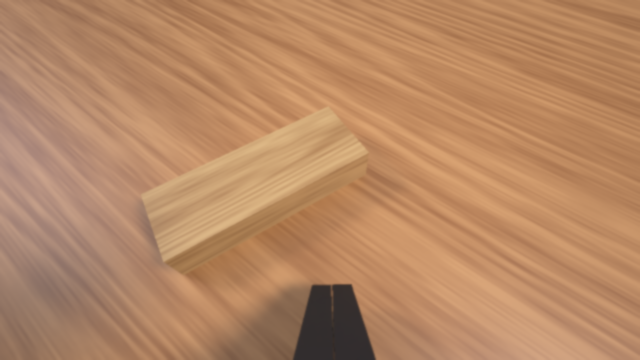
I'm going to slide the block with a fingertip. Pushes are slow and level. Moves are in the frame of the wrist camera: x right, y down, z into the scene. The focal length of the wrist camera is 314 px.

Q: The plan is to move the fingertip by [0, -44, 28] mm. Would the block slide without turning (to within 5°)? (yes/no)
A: no
